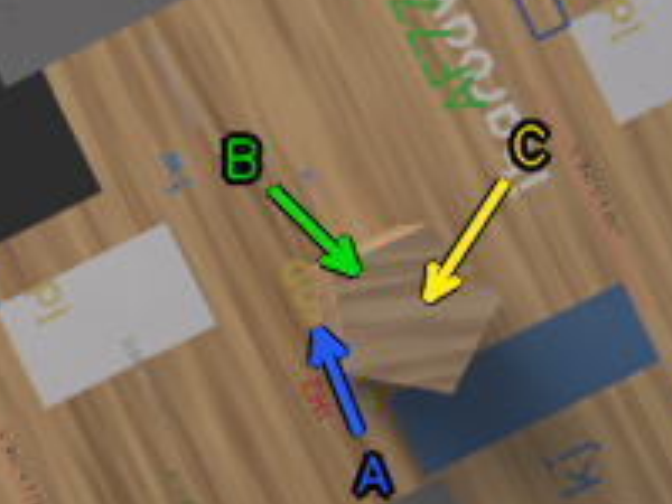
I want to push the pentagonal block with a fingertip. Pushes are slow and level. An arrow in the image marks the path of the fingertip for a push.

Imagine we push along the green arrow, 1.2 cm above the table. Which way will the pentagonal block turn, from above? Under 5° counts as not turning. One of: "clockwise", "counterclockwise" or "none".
none
